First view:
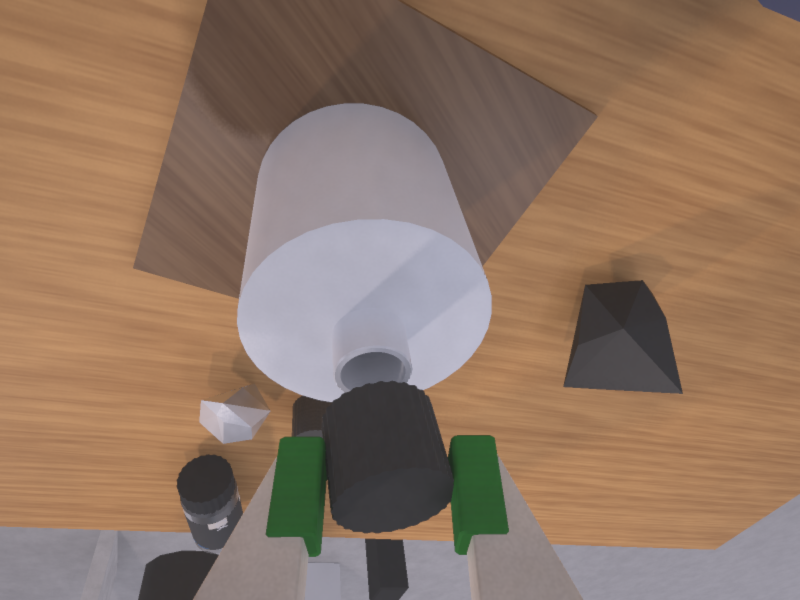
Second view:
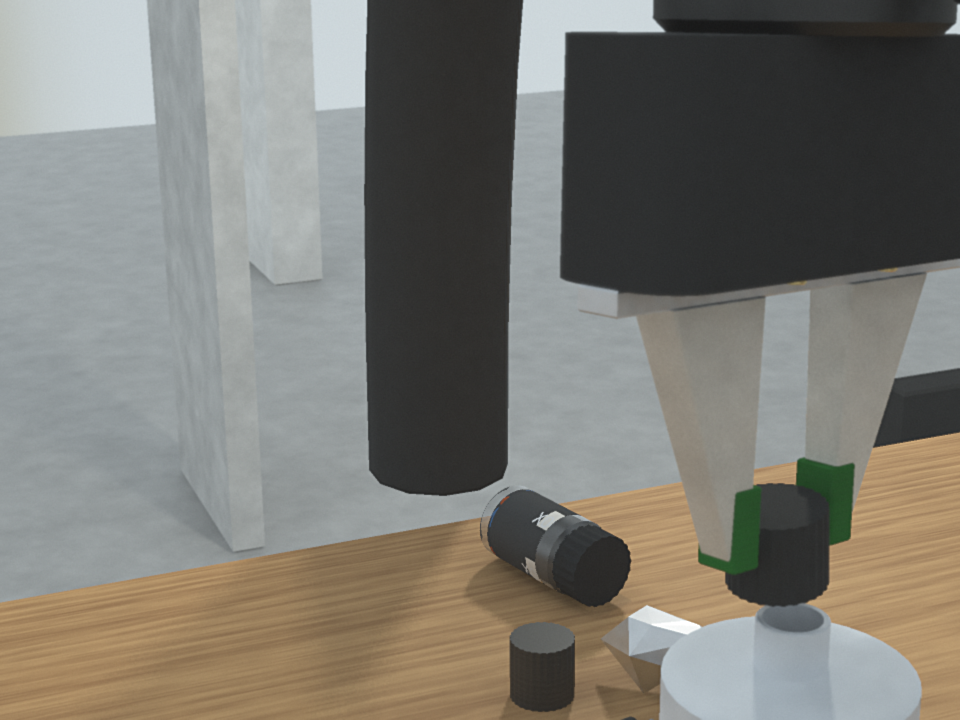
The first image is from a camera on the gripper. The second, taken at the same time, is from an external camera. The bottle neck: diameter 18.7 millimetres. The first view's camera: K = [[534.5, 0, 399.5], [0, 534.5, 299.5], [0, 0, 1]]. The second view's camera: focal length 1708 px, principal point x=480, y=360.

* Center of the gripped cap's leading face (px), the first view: x=377, y=417
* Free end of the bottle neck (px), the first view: x=373, y=374
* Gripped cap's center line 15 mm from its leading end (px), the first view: x=389, y=475
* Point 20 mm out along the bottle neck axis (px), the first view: x=381, y=448
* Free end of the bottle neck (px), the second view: x=793, y=617
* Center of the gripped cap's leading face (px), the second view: x=776, y=581
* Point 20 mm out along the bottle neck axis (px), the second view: x=797, y=545
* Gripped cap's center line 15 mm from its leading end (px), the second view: x=776, y=527
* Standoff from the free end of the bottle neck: 8 mm
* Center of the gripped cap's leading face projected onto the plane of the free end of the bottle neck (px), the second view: x=775, y=610
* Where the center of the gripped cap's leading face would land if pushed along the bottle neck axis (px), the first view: x=374, y=389

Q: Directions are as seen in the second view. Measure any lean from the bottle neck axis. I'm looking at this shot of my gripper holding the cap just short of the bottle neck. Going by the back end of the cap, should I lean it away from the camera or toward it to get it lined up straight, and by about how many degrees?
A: Away from the camera, 3°

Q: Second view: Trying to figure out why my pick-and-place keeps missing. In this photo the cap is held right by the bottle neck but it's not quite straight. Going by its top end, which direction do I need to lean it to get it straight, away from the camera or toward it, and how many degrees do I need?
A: Away from the camera, 3°

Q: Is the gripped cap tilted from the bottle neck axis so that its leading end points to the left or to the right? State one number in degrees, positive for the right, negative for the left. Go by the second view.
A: 3

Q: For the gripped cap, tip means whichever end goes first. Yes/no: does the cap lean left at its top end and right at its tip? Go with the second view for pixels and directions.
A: yes

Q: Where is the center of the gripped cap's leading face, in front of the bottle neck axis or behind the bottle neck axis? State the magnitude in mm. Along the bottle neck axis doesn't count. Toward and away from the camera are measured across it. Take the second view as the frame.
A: 3 mm behind

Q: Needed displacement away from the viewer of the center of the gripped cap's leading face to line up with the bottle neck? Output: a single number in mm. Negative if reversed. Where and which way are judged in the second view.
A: -3

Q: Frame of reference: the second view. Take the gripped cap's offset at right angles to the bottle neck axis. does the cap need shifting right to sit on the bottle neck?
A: yes

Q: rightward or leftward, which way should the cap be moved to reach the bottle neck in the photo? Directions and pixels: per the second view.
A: rightward

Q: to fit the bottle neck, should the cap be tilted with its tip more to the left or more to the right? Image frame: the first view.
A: right

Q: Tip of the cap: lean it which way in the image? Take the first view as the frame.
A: Right
